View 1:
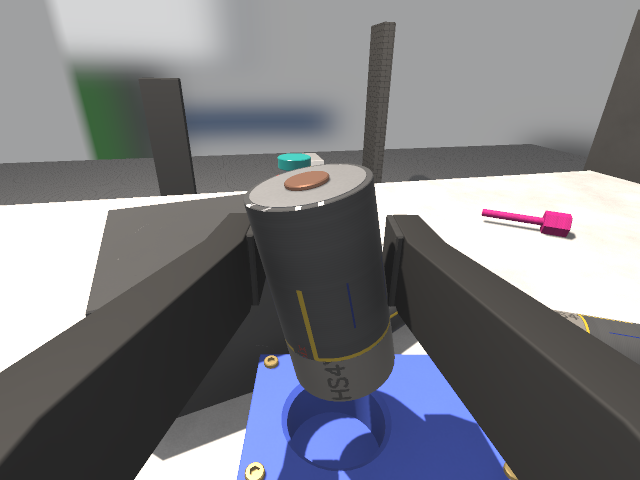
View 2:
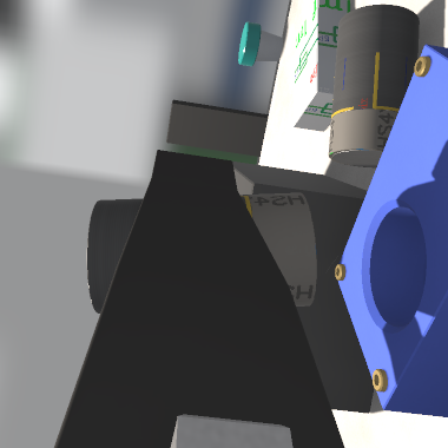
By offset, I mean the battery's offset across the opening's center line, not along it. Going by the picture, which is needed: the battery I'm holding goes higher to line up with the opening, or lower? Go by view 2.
lower
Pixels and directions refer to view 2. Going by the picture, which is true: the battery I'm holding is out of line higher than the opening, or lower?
higher
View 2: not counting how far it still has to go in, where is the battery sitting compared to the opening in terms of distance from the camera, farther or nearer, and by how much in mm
nearer, 1.0 mm
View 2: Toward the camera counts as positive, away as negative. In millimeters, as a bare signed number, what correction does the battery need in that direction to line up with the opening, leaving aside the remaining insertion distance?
-1.0
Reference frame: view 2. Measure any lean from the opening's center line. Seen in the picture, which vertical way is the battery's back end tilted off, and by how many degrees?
Down, 9.8°
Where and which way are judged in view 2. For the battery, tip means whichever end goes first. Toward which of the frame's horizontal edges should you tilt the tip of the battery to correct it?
Toward the bottom edge
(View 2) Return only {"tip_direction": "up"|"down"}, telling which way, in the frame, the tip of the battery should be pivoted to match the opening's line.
{"tip_direction": "down"}
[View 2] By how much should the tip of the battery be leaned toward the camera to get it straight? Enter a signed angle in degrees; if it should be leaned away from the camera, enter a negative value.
-5.8°
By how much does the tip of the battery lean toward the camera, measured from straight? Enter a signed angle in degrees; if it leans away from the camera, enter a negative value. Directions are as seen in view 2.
5.8°
